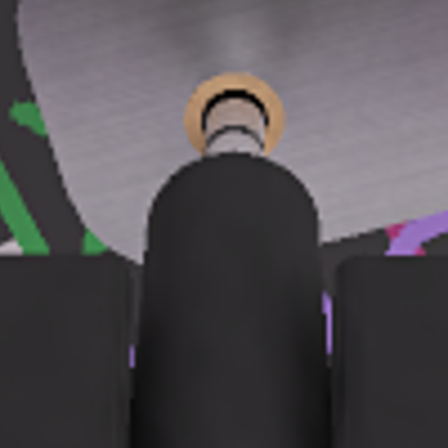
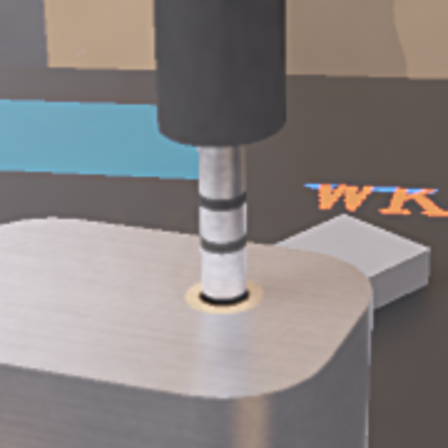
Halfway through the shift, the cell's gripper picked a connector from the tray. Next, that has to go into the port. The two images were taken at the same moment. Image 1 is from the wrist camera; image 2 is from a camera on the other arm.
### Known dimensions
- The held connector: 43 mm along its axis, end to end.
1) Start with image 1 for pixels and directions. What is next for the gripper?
It's lined up and straight, so push it straight in.
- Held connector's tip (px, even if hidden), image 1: (235, 121)
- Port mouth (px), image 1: (234, 119)
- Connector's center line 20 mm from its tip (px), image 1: (232, 286)
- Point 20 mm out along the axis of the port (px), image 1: (233, 284)
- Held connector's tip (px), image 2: (224, 293)
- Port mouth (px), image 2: (224, 295)
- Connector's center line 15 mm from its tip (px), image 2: (221, 109)
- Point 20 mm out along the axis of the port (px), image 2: (219, 44)
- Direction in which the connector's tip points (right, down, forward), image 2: [0.08, 0.78, 0.62]
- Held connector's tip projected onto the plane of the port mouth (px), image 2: (224, 295)
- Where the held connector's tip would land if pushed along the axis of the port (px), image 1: (235, 120)
